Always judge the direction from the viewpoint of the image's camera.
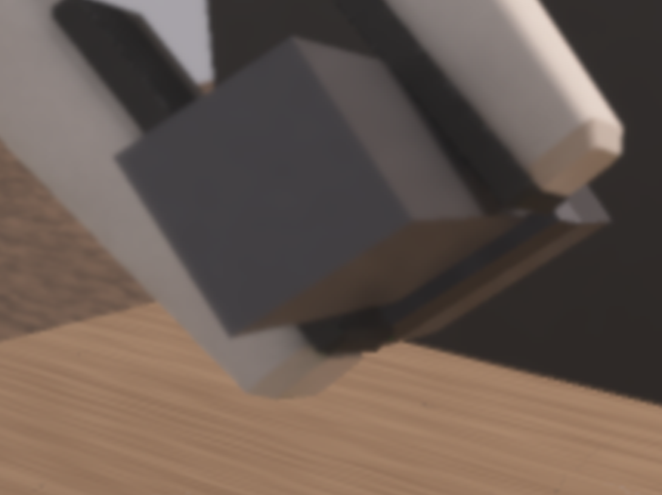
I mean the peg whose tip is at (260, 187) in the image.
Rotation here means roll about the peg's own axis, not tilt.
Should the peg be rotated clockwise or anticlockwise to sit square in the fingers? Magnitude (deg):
6° anticlockwise
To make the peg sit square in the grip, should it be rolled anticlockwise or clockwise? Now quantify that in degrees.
6° anticlockwise
